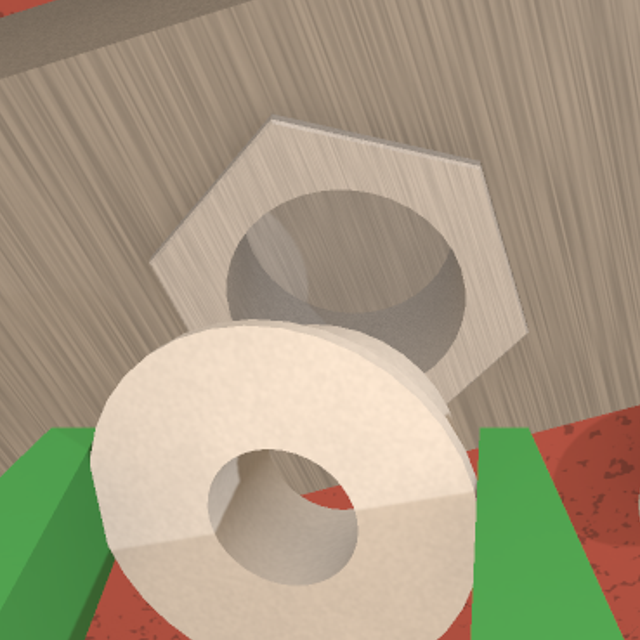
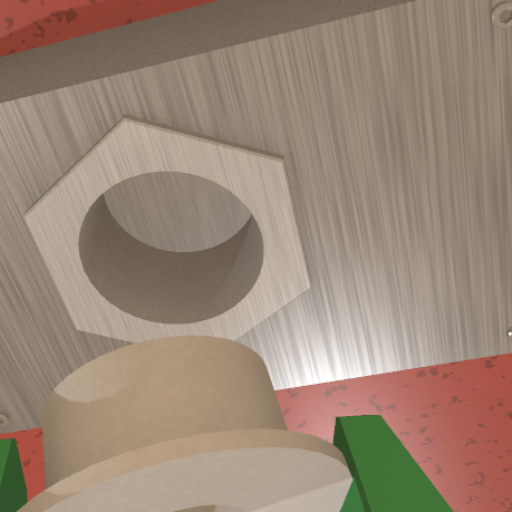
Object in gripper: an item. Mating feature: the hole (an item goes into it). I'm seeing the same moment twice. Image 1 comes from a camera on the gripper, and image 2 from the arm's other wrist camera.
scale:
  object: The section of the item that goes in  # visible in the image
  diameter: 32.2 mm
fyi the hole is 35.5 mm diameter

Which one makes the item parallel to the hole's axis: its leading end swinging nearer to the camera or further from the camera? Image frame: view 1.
Nearer
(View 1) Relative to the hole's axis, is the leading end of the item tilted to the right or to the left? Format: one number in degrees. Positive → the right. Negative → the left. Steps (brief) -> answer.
Leading end at (333, 449)
10 mm back along its center line: (305, 487)
If it were straight, that would be at (330, 504)
The difference has a component of 25.3 px to the left
At about 8.87 px/mm, that's 25.3 / 8.87 = 2.9 mm
Its rear end leans asin(2.9 / 10) = 17° that way, so its leading end points to the right
Answer: 17
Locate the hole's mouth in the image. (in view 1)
(348, 301)
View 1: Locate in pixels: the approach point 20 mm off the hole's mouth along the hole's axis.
(345, 378)
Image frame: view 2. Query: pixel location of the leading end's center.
(159, 402)
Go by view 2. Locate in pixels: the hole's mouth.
(170, 253)
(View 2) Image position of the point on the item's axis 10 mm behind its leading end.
(172, 473)
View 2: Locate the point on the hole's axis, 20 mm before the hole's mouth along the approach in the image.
(160, 324)
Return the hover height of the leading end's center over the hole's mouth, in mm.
35.7 mm
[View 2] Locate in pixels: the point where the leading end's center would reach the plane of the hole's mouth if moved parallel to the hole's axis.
(177, 255)
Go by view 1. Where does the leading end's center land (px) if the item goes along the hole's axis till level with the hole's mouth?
(339, 298)
